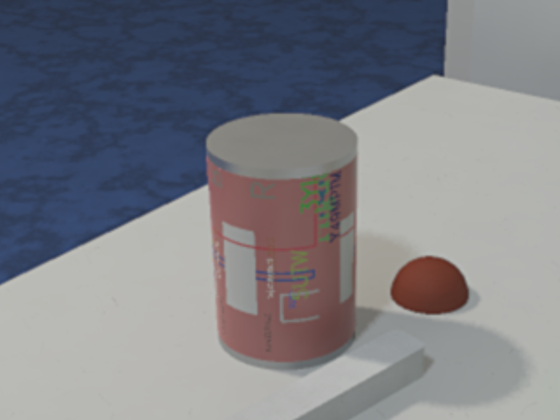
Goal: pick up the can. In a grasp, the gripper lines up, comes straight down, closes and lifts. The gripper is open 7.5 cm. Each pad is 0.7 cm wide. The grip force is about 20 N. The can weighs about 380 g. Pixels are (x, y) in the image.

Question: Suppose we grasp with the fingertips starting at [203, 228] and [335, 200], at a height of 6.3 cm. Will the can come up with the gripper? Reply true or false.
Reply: true
